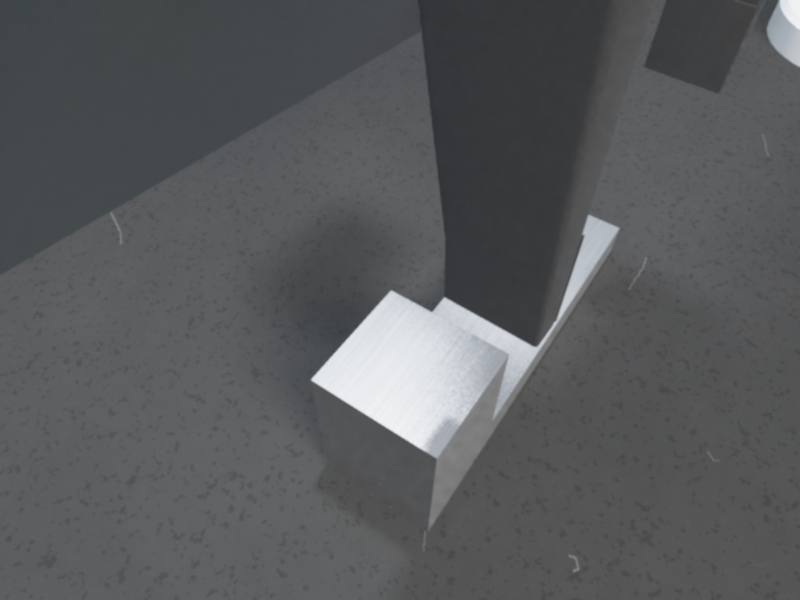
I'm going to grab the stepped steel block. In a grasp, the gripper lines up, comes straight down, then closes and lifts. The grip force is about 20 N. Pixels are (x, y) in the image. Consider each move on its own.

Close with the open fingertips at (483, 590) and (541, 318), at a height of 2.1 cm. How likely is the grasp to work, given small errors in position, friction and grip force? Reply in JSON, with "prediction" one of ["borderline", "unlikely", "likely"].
{"prediction": "unlikely"}

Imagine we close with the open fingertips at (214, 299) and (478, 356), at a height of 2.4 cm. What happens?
A finger catches its edge, and pushes it aside.

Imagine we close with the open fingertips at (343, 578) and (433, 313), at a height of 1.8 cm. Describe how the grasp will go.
It swings in the fingers, since they grip too far from its center of mass.

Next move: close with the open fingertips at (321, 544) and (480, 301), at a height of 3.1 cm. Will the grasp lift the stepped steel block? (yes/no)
yes

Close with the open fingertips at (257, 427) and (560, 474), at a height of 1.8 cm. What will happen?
It swings in the fingers, since they grip too far from its center of mass.

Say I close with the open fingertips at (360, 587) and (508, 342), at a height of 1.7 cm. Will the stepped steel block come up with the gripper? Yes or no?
Yes
